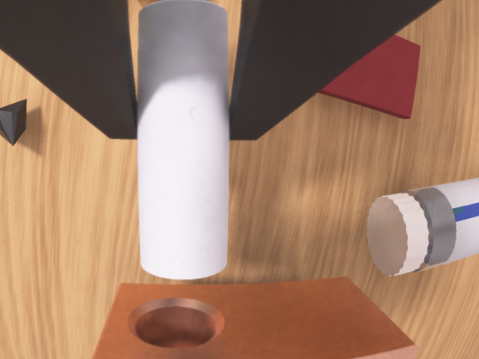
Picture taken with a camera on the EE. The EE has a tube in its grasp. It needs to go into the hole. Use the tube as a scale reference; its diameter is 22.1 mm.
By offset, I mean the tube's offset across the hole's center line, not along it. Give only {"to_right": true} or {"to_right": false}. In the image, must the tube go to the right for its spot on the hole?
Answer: {"to_right": false}
